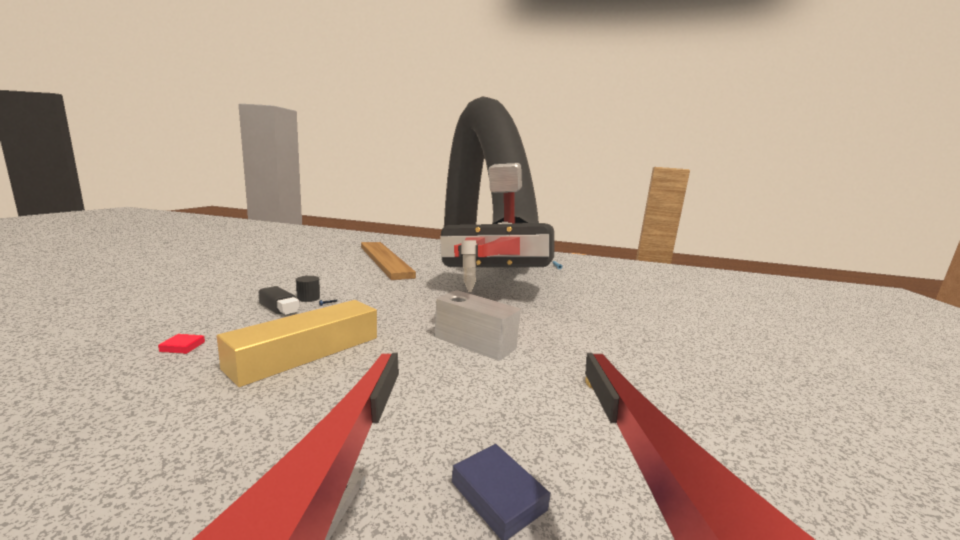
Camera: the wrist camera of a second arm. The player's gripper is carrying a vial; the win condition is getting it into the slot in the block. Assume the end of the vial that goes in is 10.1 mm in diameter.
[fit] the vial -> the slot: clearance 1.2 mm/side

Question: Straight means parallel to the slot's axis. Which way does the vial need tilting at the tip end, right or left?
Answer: Left

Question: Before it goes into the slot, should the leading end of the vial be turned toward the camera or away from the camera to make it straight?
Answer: away

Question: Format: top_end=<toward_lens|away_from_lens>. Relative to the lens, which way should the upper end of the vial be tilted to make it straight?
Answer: top_end=toward_lens

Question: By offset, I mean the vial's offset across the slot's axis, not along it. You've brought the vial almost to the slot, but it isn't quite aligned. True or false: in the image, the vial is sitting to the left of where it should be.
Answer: False

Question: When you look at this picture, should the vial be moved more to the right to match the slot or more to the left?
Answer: left

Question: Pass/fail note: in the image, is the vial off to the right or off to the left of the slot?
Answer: Off to the right
